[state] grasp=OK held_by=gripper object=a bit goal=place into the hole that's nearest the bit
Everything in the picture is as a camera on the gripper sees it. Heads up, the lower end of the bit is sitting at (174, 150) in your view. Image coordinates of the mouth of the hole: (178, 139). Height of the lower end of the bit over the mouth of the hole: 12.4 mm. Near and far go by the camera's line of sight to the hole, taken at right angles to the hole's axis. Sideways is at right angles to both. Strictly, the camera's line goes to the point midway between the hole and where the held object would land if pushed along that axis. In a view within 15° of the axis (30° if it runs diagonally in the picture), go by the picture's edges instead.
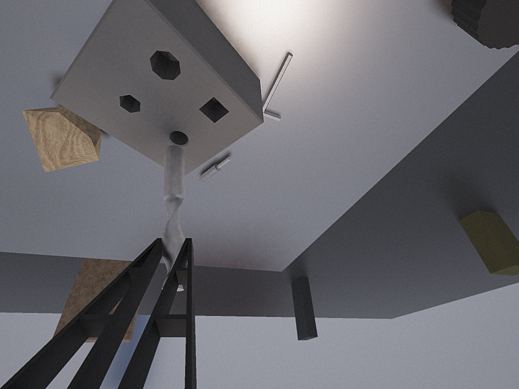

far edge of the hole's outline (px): (177, 145)
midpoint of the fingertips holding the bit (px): (175, 243)
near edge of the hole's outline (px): (180, 132)
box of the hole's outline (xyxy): [169, 132, 187, 145]
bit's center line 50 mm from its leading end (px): (173, 224)
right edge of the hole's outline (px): (187, 141)
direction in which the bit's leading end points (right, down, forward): [-0.17, -0.83, 0.53]
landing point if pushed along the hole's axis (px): (177, 136)
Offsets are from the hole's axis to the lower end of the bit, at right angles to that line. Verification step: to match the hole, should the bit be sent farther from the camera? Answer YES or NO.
YES
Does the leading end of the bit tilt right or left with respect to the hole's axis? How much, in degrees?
left, 8°
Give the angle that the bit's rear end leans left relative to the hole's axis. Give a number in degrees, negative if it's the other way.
-8
